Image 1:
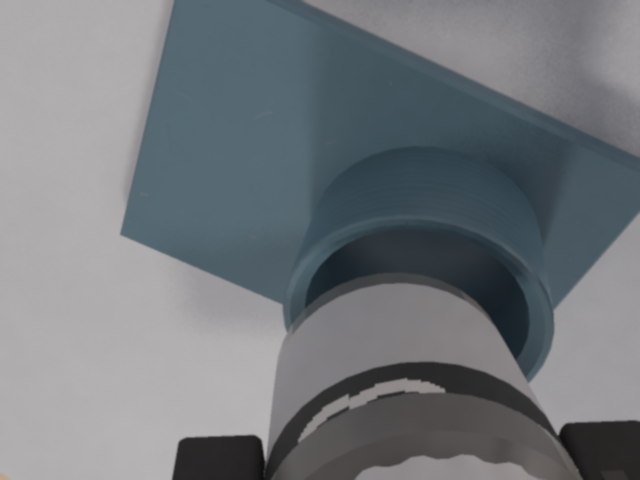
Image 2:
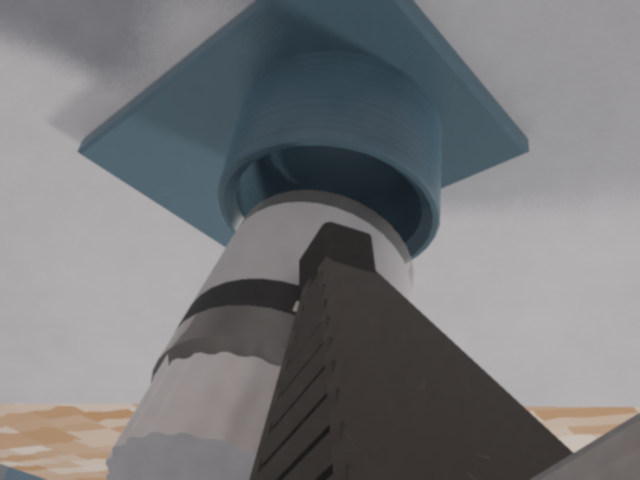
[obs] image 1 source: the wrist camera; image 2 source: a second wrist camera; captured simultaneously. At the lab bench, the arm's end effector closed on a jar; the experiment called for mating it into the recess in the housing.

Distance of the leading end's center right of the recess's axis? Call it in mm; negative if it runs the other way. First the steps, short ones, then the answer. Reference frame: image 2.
Leading end at [325, 260], recess at [326, 218]
Gap along the axis ≈ 7.2 mm
Pushed straight in, it lands at [329, 229]
Its miss has a component of 4.3 px right
Scale that way ≈ 5.31 px/mm
Offset = 4.3 / 5.31 = 0.8 mm
=> 0.8
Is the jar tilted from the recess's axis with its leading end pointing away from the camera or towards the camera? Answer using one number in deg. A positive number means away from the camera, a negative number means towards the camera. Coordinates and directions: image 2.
16
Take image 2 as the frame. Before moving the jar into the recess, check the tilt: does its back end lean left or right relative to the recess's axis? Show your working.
Leading end at [325, 260]
30 mm back along its center line: [274, 387]
If it were straight, that would be at [302, 420]
The difference has a component of 31.7 px left
At about 6.57 px/mm, that's 31.7 / 6.57 = 4.8 mm
Its back end leans asin(4.8 / 30) = 9° that way, so its leading end points right
=> left
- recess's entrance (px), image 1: [412, 330]
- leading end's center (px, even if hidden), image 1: [389, 370]
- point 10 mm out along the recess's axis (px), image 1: [407, 378]
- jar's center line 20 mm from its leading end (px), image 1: [407, 462]
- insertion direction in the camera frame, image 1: [0.19, -0.56, 0.81]
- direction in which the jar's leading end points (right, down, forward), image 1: [-0.01, -0.35, 0.94]
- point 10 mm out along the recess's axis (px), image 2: [320, 263]
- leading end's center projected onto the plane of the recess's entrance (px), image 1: [393, 337]
